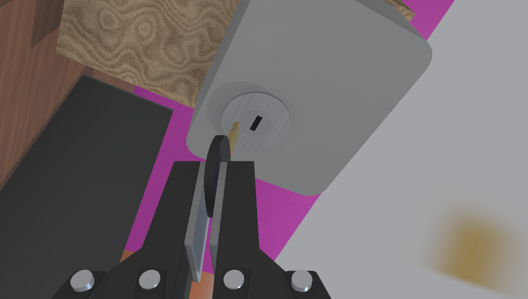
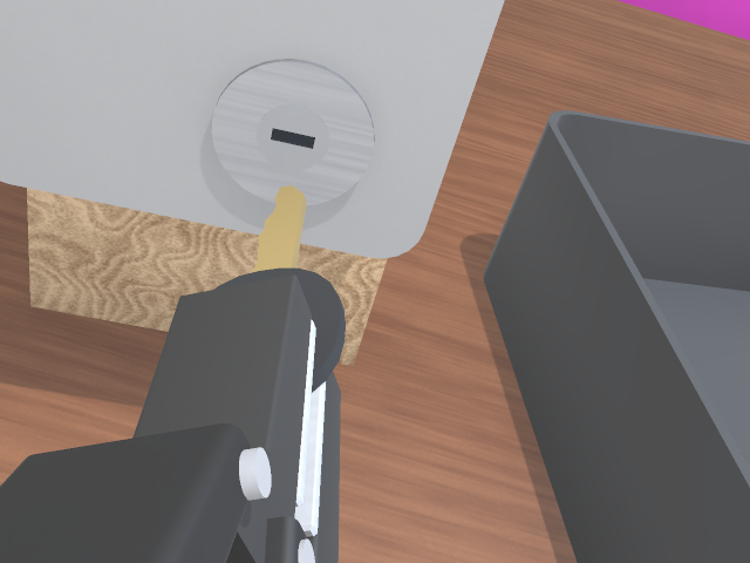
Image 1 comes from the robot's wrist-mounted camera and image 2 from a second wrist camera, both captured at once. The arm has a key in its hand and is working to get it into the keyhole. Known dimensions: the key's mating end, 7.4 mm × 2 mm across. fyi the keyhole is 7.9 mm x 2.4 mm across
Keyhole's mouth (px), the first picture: (256, 123)
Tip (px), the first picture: (237, 123)
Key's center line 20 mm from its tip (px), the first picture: (227, 151)
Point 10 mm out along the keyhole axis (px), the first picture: (255, 137)
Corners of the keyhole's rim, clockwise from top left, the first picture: (257, 115), (262, 117), (254, 131), (249, 129)
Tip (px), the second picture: (287, 190)
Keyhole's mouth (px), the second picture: (292, 138)
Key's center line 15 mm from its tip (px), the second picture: (277, 247)
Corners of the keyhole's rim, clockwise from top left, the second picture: (272, 127), (315, 137), (312, 148), (270, 139)
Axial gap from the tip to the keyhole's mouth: 4.6 mm
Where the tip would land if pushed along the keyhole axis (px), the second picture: (290, 177)
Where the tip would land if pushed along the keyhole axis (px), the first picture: (237, 117)

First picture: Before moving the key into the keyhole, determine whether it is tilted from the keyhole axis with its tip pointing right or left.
Right

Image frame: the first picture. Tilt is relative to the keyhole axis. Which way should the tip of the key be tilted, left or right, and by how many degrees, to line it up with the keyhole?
Left, 7.5 degrees

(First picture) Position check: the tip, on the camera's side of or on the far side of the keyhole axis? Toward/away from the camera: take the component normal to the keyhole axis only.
Camera's side

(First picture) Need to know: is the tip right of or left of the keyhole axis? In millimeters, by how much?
7.9 mm left

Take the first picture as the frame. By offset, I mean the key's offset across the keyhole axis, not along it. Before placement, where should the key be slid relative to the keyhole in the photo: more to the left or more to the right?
It should be slid more to the right.

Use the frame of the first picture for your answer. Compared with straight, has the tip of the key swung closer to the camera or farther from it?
farther

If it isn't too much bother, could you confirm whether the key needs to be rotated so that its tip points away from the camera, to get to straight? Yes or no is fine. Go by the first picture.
No

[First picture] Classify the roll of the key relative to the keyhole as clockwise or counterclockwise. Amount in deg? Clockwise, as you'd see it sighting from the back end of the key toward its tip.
27.0 degrees counterclockwise
